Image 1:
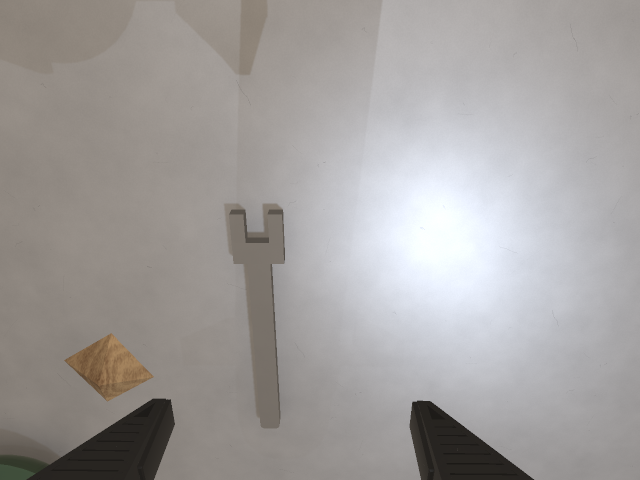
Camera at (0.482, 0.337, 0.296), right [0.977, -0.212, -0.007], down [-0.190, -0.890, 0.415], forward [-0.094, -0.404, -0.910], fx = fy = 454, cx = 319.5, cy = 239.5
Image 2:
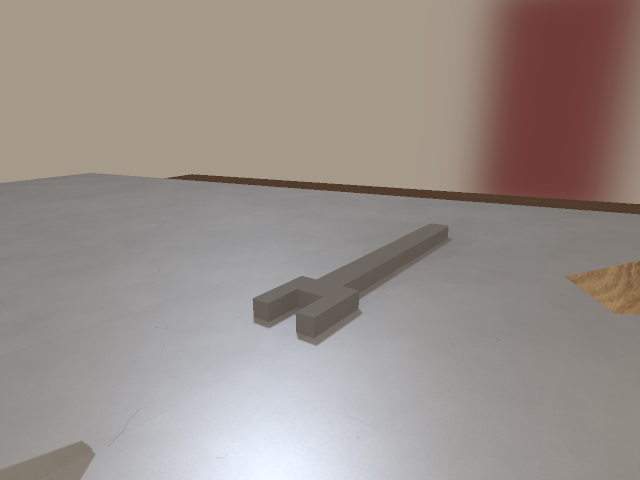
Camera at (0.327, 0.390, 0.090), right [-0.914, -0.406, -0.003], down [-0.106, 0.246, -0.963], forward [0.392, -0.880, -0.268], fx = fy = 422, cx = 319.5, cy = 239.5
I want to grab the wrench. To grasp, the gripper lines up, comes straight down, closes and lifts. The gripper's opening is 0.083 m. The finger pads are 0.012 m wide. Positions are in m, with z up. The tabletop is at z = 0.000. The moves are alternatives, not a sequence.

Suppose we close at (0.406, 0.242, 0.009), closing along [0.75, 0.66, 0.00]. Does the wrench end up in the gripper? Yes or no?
No

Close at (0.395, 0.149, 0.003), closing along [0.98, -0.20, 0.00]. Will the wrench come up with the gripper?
Yes.

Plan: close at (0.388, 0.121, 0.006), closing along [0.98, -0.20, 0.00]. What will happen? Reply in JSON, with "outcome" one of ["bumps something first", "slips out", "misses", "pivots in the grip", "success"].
{"outcome": "success"}
